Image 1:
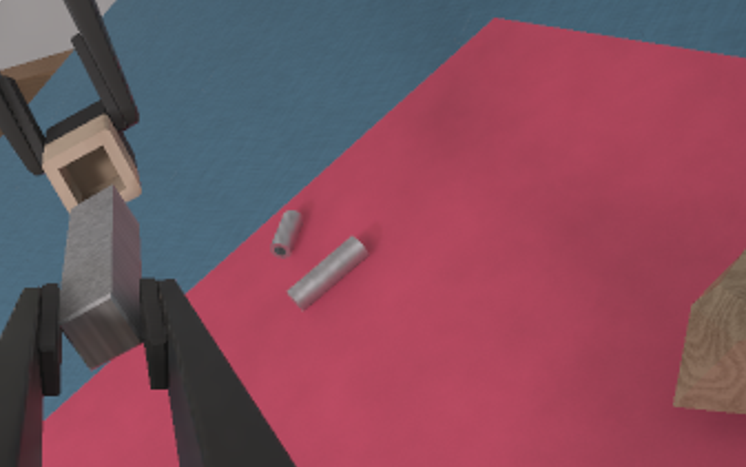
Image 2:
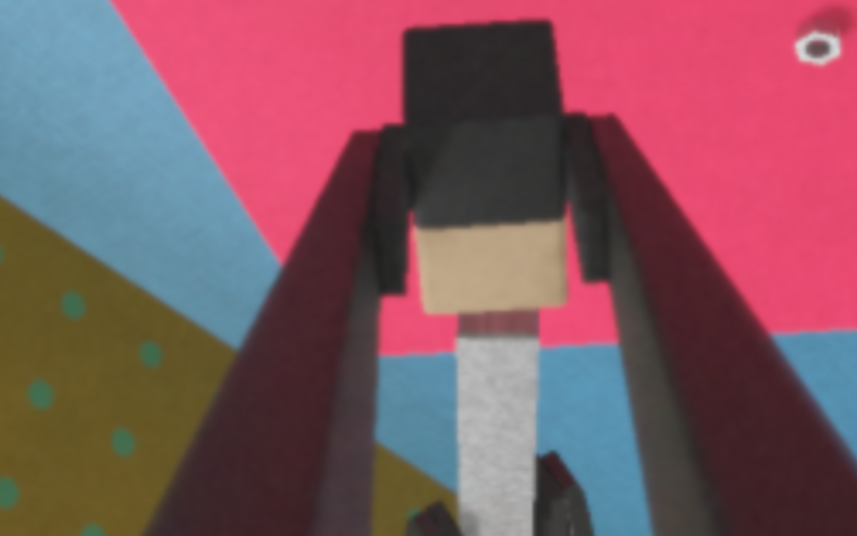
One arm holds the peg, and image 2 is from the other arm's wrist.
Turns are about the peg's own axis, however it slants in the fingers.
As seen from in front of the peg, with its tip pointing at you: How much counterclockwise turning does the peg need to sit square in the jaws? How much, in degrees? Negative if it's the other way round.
29.0
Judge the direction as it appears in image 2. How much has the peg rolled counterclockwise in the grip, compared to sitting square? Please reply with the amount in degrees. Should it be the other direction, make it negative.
-29.0
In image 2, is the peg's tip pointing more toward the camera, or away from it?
Toward
